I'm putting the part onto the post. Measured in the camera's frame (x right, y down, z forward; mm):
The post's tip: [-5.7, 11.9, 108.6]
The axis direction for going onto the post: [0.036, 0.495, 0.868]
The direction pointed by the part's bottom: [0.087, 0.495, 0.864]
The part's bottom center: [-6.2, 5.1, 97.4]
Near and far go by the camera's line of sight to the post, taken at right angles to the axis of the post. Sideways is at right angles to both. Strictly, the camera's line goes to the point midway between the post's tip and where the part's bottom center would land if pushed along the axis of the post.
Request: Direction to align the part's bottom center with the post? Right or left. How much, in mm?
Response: Left, 0.1 mm
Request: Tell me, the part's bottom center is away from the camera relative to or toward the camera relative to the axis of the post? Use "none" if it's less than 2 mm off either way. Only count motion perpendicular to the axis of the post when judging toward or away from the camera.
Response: none
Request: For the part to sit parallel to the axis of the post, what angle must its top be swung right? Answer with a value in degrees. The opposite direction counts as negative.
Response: 3
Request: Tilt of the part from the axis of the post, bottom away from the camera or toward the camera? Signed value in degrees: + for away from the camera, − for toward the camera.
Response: -1
